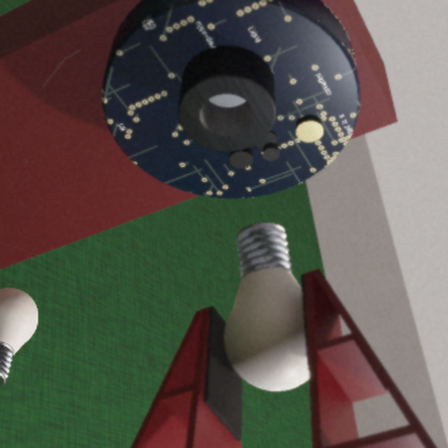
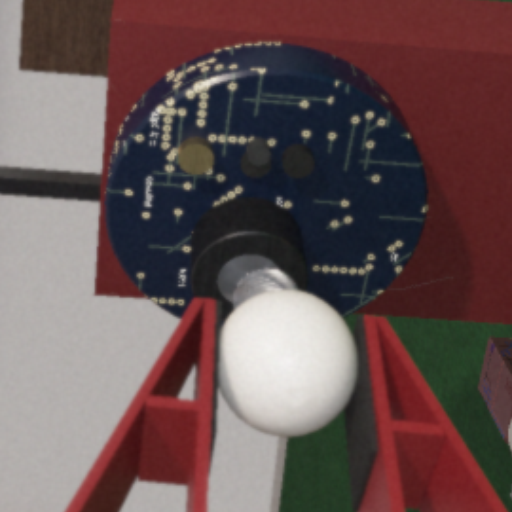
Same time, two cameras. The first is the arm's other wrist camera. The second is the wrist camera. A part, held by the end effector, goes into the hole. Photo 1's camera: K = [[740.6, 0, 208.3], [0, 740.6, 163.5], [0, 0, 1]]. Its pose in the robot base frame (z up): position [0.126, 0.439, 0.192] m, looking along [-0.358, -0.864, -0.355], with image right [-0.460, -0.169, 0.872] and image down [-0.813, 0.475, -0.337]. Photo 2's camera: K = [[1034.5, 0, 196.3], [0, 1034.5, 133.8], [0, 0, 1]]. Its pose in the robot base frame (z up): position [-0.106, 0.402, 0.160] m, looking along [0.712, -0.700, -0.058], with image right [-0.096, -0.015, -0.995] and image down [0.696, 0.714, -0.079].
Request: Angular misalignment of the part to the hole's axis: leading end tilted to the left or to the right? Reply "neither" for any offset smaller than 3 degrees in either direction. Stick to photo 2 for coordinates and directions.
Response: Left
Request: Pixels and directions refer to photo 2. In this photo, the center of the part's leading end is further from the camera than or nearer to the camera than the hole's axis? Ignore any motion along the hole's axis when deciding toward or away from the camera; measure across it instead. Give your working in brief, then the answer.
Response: Photo 2: leading end at (265, 297), hole at (249, 280)
Photo 1: leading end at (260, 233), hole at (226, 115)
Let g be the gap along the axis, d the offset away from photo 2's camera, and s the offset to the right in photo 2
s ≈ 2.7 mm
In photo 2 it looks 3.2 mm out along the axis: 0.62 g + 0.79 d - 0.01 s = 3.2
In photo 1 it looks 27.5 mm out along the axis: 0.63 g - 0.58 d + 0.51 s = 27.5
Solving: g = 26.3 mm, d = -16.5 mm
Final answer: Nearer
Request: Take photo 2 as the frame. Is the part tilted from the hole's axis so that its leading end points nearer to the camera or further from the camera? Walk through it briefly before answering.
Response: If it were straight, the part would be seen about 39° from end-on
It's seen about 24° from end-on
Its tail end leans 39 - 24 = 15° nearer to the camera, so its leading end points further from the camera
Final answer: Further
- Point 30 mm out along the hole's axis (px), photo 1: (223, 201)
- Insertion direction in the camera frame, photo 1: [0.04, -0.68, 0.74]
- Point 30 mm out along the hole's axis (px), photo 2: (258, 382)
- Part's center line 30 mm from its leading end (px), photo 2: (289, 375)
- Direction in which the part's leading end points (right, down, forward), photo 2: [-0.06, -0.23, 0.97]
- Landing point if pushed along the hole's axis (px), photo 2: (256, 214)
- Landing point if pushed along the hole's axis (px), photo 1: (259, 158)
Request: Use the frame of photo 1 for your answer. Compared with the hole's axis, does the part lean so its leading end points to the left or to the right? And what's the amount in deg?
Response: Left, 7 degrees
